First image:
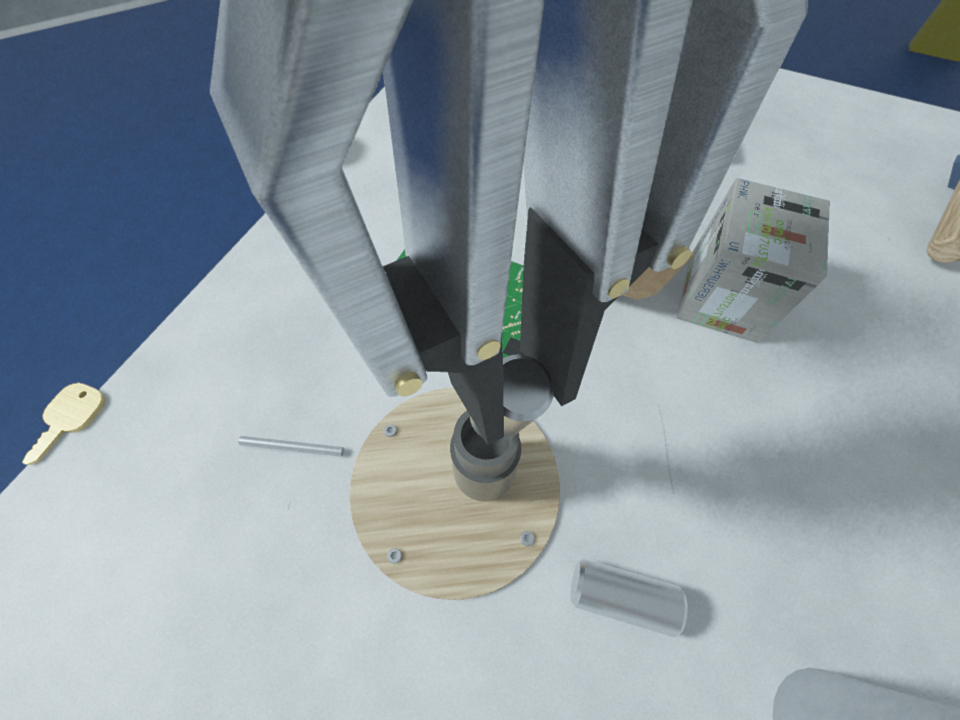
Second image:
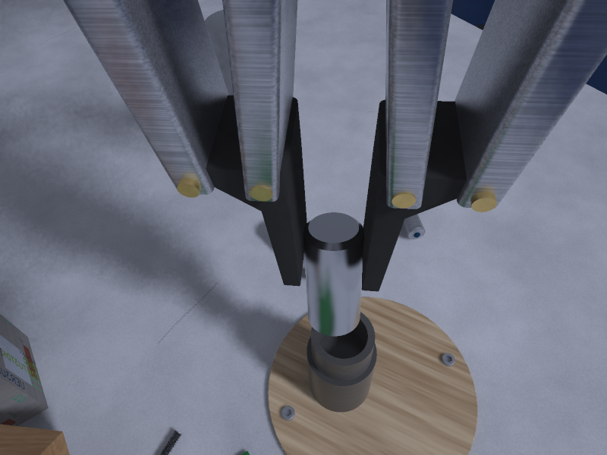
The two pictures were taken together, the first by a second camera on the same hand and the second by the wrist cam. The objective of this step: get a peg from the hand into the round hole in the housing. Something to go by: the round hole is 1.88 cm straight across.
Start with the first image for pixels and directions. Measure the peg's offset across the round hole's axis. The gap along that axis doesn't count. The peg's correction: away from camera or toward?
Toward the camera.

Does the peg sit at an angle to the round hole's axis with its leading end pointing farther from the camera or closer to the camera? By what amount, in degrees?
9.8 deg farther

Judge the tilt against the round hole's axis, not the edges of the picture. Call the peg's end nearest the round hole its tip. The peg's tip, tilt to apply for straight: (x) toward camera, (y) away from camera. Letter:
x

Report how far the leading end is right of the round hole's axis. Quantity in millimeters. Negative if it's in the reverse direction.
2.8

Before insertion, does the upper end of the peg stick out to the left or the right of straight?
right
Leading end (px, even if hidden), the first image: (495, 416)
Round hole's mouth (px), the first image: (486, 434)
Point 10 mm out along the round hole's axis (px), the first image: (486, 424)
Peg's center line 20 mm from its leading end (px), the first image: (506, 403)
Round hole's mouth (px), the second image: (342, 334)
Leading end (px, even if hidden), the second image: (333, 318)
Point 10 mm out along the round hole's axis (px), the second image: (343, 322)
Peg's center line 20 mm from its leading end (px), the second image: (333, 277)
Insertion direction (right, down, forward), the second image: [0.04, 0.64, 0.77]
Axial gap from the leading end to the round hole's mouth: 13.0 mm
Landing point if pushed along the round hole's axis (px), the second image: (333, 334)
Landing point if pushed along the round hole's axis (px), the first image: (494, 429)
